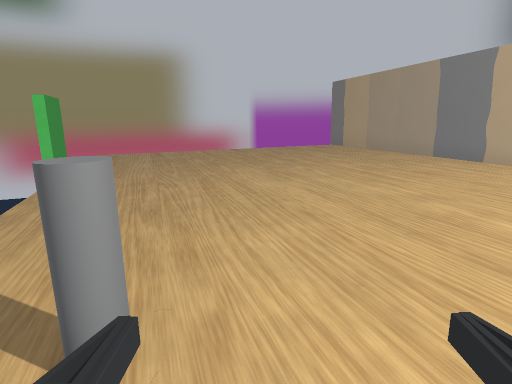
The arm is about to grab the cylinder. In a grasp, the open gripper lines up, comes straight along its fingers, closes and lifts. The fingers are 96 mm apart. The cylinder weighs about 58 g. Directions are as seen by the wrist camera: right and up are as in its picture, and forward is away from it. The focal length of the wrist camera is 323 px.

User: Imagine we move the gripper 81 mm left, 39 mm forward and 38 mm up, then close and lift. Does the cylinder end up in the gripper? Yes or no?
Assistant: Yes
